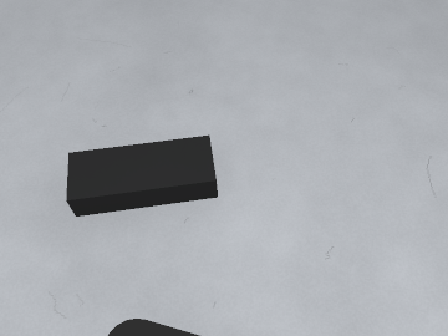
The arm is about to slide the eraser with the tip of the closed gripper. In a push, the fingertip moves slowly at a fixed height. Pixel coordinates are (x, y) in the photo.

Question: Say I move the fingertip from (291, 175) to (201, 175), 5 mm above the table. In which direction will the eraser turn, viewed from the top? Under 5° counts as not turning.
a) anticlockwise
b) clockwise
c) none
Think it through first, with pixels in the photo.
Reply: In the photo, it goes mostly left.
The center of mass is at (144, 175).
The push's line passes through the center of mass.
Pushing left, through the center of mass, slides it with almost no turn.
Answer: c
